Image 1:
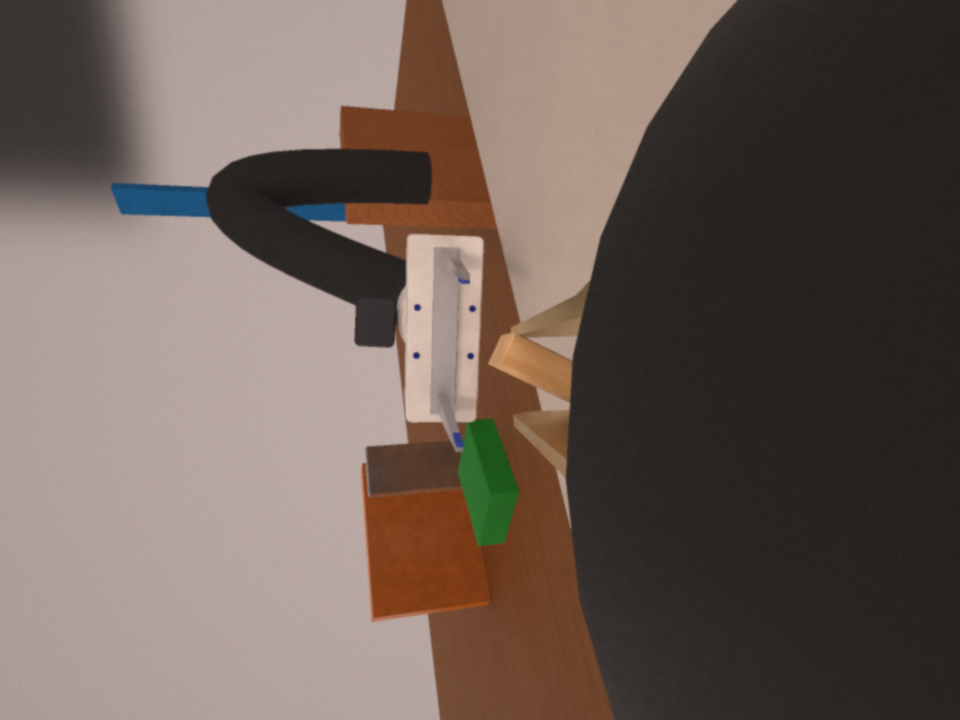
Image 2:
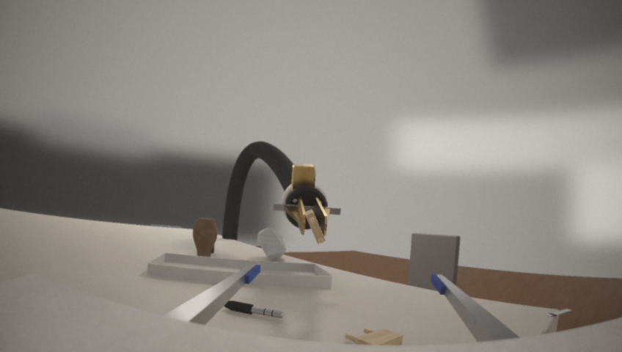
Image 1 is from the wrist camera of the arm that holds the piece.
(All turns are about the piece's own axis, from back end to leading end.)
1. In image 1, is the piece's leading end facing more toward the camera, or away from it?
away
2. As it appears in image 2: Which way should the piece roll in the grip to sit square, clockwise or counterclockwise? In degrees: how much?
clockwise, 27°
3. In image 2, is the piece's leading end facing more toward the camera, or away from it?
toward
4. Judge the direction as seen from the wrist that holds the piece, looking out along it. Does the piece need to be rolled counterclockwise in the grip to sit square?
yes
